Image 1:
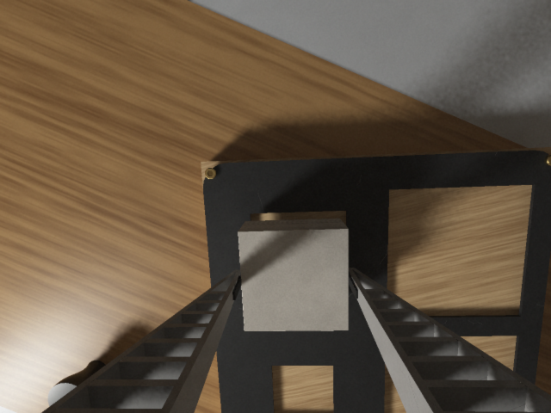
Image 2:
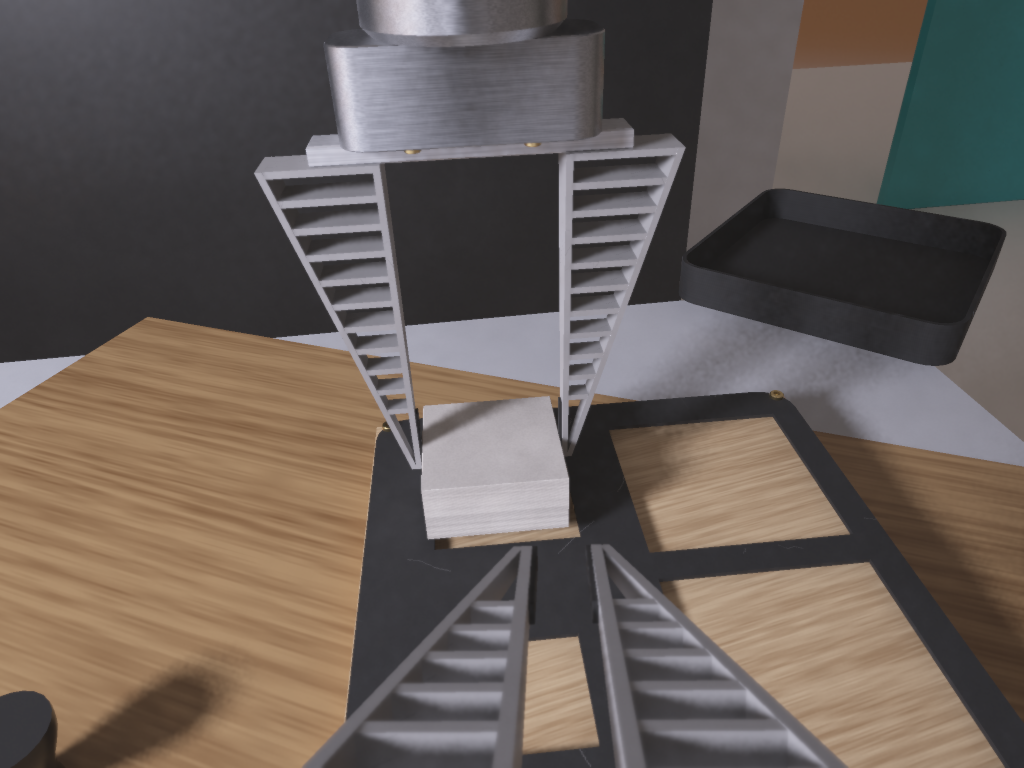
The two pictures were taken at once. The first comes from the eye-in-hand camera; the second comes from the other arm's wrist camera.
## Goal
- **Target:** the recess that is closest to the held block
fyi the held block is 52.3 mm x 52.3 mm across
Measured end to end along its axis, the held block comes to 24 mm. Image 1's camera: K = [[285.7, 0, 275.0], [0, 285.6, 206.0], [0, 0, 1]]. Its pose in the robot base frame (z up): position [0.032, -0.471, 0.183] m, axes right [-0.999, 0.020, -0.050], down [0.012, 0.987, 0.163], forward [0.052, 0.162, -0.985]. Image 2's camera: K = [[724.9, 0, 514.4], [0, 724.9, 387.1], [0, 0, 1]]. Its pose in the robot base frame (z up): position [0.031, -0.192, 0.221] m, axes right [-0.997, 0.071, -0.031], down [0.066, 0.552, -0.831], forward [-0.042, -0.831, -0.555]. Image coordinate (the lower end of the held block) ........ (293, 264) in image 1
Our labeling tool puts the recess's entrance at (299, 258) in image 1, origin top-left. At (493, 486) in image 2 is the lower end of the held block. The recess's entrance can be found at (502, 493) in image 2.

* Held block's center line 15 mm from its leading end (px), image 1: (294, 274)
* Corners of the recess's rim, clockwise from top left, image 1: (250, 213), (346, 210), (346, 301), (255, 302)
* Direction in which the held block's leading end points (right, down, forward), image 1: [0.05, -0.16, 0.99]
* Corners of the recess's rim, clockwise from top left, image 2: (434, 456), (560, 446), (581, 536), (434, 549)
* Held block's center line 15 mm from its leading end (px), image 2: (492, 457)
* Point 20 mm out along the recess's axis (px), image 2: (500, 455)
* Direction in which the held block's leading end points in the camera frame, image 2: [0.03, 0.83, 0.55]
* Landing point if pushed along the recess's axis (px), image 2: (494, 497)
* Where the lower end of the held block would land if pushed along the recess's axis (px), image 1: (293, 260)
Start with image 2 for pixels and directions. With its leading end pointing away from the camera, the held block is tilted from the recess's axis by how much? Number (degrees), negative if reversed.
0.0
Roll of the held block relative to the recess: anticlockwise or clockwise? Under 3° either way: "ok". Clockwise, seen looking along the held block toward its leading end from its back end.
ok
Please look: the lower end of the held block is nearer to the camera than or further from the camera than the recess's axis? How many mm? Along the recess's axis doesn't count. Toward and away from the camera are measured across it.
Nearer, 2 mm
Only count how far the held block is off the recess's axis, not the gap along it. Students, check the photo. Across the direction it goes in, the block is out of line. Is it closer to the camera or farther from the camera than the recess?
Closer
